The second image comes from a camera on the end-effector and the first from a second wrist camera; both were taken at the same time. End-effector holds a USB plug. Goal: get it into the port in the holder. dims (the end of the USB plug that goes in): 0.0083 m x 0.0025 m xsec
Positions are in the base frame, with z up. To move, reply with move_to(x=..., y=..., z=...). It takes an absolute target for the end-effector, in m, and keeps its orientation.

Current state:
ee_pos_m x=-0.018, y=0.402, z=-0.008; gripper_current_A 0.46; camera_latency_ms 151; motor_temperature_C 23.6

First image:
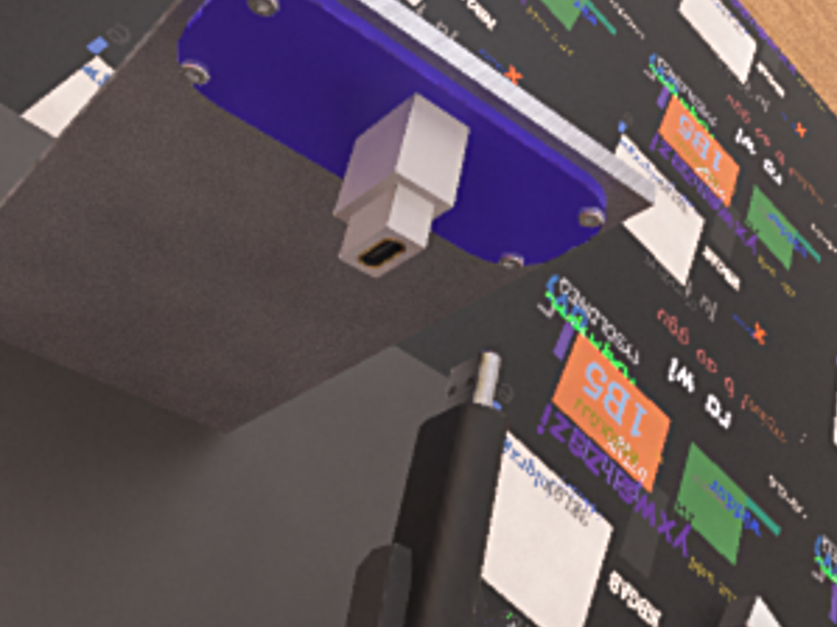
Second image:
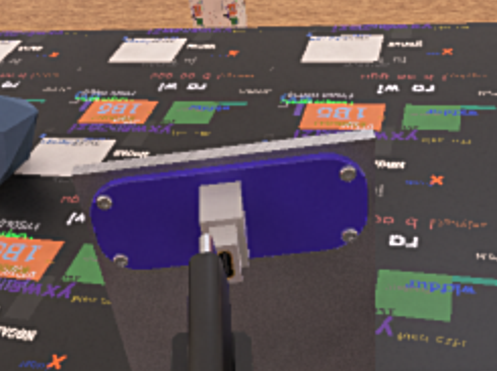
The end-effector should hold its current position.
move_to(x=-0.018, y=0.402, z=-0.008)

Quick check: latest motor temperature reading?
23.6 C
